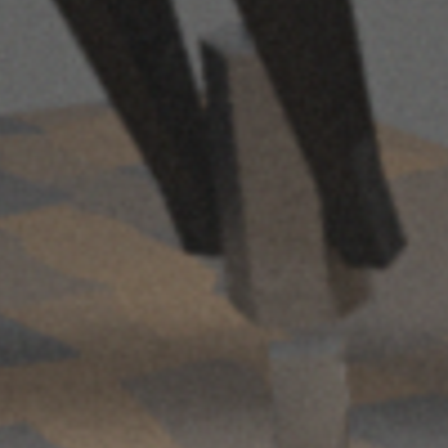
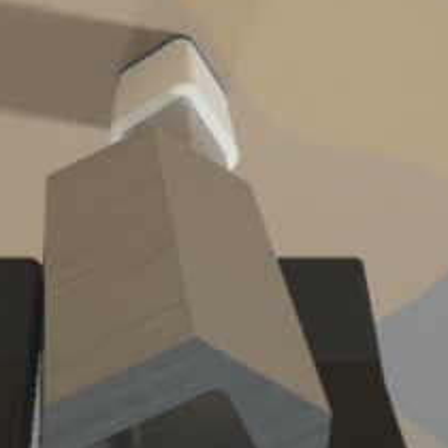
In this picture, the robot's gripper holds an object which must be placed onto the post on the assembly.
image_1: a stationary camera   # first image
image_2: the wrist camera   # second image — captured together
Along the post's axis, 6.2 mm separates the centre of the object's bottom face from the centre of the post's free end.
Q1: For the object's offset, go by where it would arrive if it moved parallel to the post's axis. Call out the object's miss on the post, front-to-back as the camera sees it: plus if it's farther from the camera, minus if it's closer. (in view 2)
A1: -5.7 mm
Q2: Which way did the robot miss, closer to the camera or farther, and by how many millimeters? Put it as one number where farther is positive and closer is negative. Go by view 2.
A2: -5.7 mm
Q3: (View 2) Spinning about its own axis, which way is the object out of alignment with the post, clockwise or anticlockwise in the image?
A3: It's out clockwise.
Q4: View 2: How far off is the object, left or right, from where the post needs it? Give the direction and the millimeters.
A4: 3.8 mm left
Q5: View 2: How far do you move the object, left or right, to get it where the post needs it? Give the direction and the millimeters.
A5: 3.8 mm right
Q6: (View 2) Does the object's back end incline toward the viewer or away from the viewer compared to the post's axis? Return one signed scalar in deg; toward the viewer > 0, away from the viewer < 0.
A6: -7
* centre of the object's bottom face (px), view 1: (302, 303)
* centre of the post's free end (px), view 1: (305, 347)
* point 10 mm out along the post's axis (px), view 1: (300, 291)
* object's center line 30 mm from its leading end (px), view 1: (285, 141)
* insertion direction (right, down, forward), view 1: [0.05, 0.94, 0.34]
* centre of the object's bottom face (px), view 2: (144, 233)
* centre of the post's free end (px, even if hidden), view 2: (177, 264)
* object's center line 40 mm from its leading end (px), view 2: (173, 421)
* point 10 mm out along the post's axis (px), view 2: (178, 292)
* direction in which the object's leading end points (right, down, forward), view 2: [-0.07, -0.36, 0.93]
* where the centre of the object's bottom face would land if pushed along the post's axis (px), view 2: (145, 217)
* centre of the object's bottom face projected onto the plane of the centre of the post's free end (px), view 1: (305, 337)
